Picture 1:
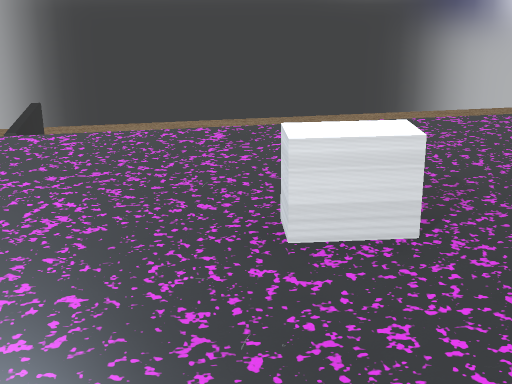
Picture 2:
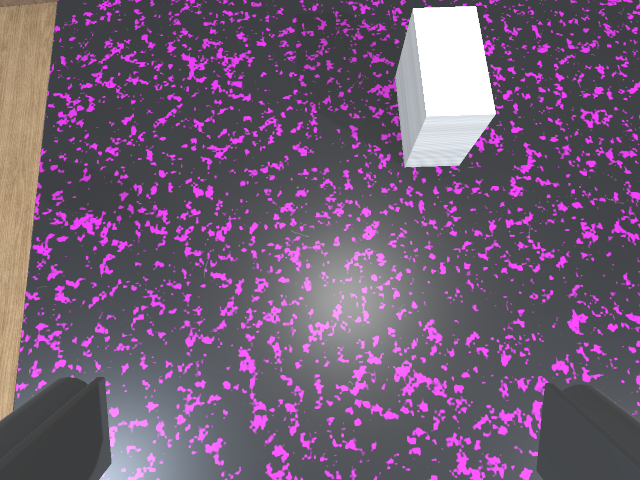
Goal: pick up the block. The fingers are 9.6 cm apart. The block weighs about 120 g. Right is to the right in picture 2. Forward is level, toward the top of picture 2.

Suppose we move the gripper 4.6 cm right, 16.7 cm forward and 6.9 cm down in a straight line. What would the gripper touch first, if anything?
Nothing
